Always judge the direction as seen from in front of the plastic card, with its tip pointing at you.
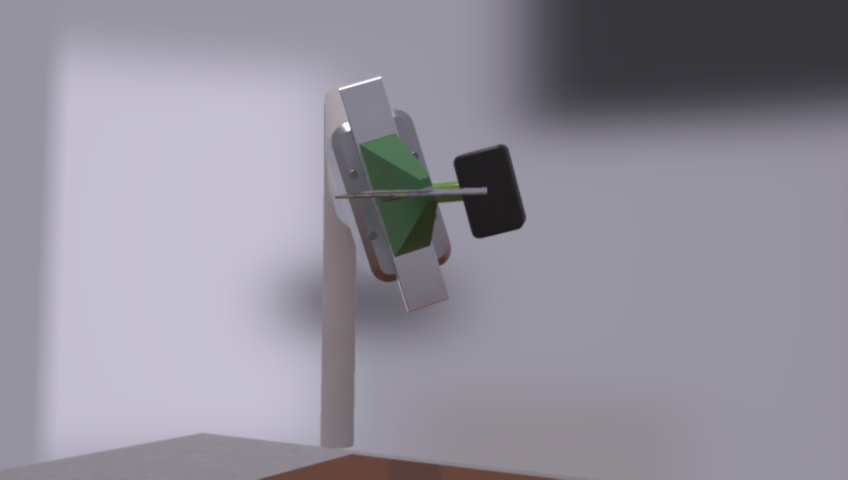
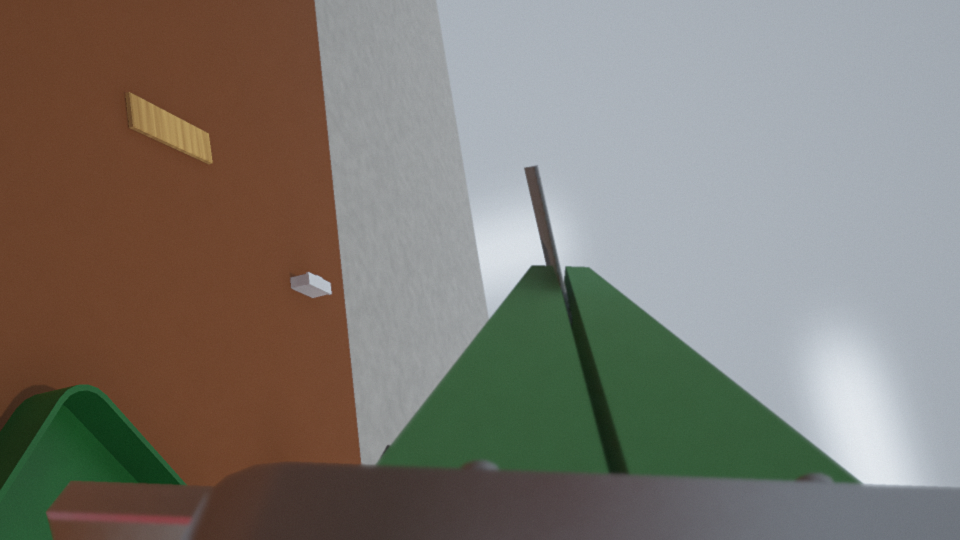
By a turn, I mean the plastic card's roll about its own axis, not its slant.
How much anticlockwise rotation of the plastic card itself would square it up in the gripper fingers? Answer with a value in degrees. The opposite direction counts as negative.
+15
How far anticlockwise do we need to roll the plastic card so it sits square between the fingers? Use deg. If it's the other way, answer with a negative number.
+15
